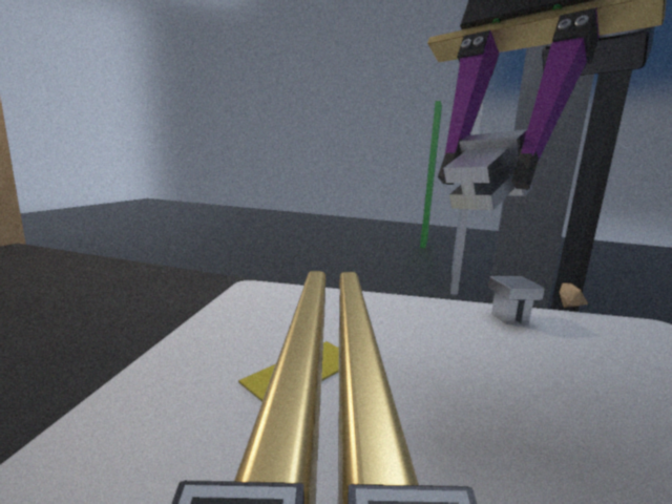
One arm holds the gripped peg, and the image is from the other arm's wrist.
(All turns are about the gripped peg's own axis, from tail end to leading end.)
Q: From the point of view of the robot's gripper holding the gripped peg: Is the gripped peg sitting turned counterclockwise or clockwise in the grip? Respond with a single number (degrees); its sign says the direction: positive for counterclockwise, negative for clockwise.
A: -5

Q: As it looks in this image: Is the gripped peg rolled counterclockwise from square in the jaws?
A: yes

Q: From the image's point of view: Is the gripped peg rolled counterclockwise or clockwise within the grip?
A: counterclockwise

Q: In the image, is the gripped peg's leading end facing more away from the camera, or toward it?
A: toward
